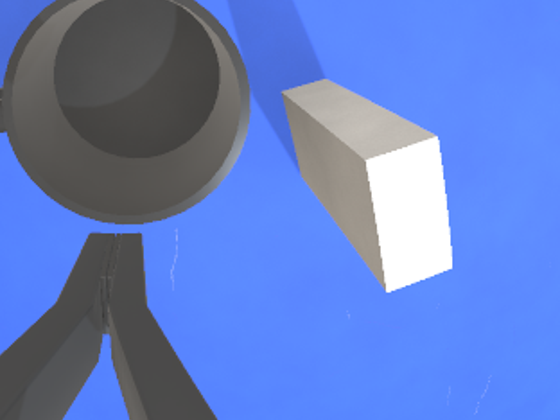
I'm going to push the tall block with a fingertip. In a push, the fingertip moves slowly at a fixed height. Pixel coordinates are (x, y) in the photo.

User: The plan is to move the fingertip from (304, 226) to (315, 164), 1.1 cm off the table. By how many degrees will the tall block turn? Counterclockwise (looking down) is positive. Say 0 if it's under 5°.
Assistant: 0
